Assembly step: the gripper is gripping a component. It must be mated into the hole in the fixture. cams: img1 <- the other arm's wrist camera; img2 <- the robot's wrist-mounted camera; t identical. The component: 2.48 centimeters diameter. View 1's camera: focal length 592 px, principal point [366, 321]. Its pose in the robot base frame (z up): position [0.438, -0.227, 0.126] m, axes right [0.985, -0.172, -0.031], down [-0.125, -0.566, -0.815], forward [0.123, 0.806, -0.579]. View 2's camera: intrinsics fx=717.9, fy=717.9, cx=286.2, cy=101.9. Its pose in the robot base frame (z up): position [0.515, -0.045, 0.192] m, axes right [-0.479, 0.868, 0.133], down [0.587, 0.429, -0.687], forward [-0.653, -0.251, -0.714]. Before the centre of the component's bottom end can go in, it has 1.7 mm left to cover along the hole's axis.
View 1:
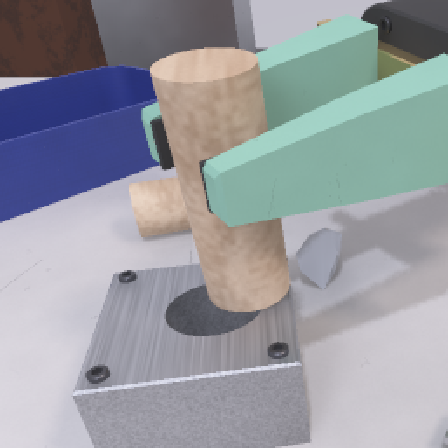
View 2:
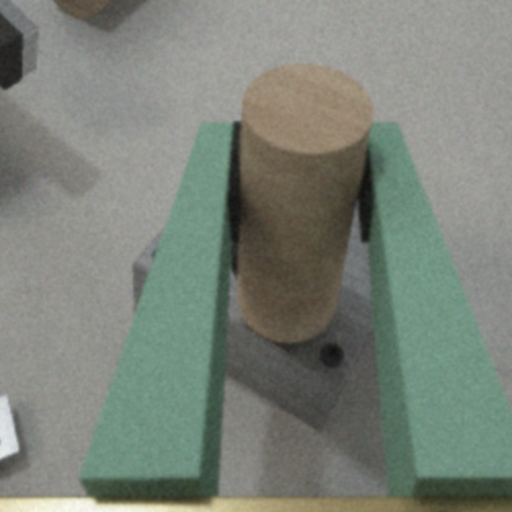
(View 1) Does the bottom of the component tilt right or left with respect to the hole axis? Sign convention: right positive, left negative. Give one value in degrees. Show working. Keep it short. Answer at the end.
Bottom at [249, 286]
50 mm back along its center line: [217, 127]
If it were straight, that would be at [221, 120]
The difference has a component of 5.6 px left
At about 4.03 px/mm, that's 5.6 / 4.03 = 1.4 mm
Its tail end leans asin(1.4 / 50) = 2° that way, so its bottom points right
Final answer: 2
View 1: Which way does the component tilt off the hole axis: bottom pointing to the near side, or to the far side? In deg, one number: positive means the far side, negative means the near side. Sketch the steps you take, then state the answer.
If it were straight, the component would be seen about 59° from end-on
It's seen about 54° from end-on
Its tail end leans 59 - 54 = 5° to the near side, so its bottom points to the far side
Final answer: 5
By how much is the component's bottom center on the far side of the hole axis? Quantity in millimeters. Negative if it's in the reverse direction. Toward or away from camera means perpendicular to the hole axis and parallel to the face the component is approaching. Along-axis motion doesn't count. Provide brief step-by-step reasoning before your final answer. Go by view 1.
View 1: bottom at [249, 286], hole at [214, 307]
View 2: bottom at [287, 296], hole at [283, 256]
Let g be the gap along the axis, d the offset away from view 1's camera, and s the offset to the right in view 1
s ≈ 11.3 mm
In view 1 it looks 4.3 mm out along the axis: 0.85 g + 0.53 d - 0.02 s = 4.3
In view 2 it looks 3.4 mm across the axis (right is positive): 0.98 d - 0.19 s = 3.4
Solving: g = 1.8 mm, d = 5.7 mm
Final answer: 5.7
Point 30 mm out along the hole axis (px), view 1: [194, 214]
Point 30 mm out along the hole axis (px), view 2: [299, 187]
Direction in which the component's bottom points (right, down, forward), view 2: [-0.06, 0.73, 0.68]
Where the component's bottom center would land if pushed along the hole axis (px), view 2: [286, 300]
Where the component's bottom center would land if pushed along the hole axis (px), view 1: [250, 291]
